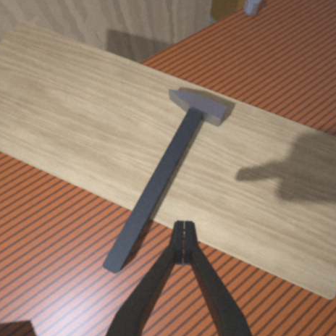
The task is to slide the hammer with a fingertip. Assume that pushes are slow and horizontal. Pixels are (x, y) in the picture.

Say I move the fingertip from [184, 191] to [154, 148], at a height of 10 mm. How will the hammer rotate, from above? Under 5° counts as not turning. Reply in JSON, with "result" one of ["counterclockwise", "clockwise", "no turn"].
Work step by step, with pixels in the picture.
In the picture, it goes mostly up.
The center of mass is at [195, 117].
The push's line passes left of the center of mass.
Pushing up, left of the center of mass, turns it clockwise.
Answer: {"result": "clockwise"}
